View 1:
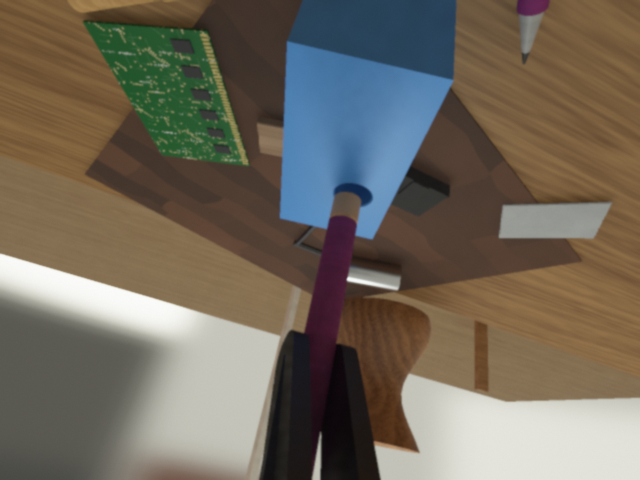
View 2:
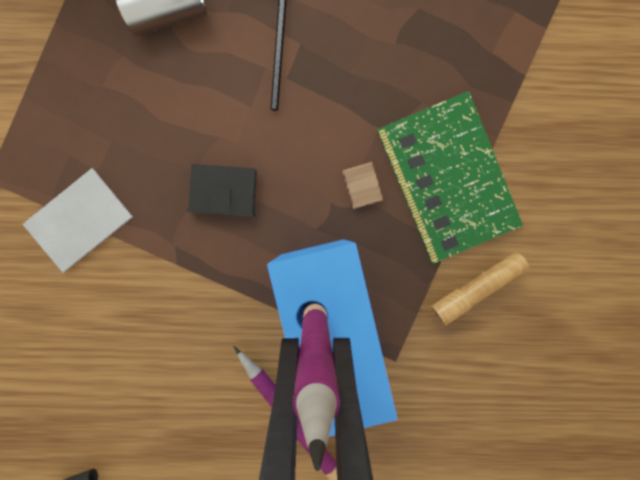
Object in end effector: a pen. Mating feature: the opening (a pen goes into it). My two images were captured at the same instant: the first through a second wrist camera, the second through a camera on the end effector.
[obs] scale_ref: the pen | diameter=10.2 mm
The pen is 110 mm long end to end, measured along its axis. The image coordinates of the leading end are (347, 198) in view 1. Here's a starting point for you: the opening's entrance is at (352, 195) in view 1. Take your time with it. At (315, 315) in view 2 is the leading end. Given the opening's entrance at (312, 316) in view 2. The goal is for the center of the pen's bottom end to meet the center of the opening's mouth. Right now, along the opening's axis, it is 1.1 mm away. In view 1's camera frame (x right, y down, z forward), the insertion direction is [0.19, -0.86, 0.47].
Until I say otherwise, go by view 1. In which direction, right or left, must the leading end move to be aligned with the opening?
Right
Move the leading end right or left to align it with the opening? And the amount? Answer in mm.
1.6 mm right
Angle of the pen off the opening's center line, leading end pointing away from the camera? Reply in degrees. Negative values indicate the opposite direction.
0.0
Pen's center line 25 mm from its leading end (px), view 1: (335, 258)
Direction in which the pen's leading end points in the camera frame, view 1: [0.19, -0.86, 0.47]
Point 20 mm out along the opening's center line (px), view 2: (311, 328)
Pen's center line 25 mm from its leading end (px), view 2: (315, 329)
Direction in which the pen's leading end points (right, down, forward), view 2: [-0.02, -0.02, 1.00]
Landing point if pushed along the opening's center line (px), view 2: (315, 314)
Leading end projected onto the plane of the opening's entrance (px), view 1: (348, 195)
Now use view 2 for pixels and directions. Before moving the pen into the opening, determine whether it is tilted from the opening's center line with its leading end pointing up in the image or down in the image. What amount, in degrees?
0.0°
